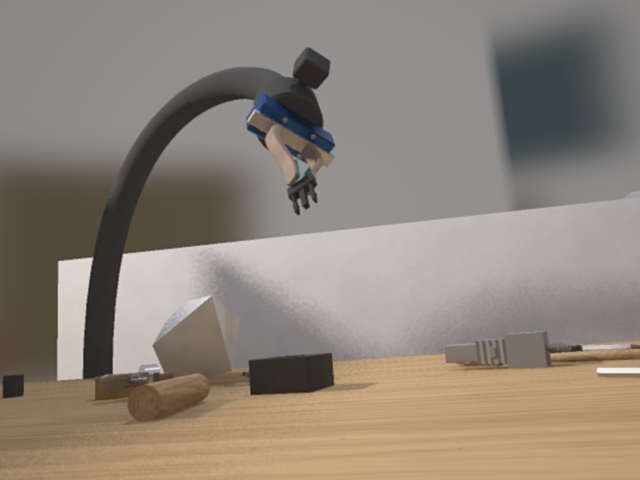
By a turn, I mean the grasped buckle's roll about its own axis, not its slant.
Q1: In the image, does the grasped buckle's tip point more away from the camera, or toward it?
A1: Toward
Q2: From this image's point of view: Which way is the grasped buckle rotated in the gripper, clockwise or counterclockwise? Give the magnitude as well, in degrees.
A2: Clockwise, 19°
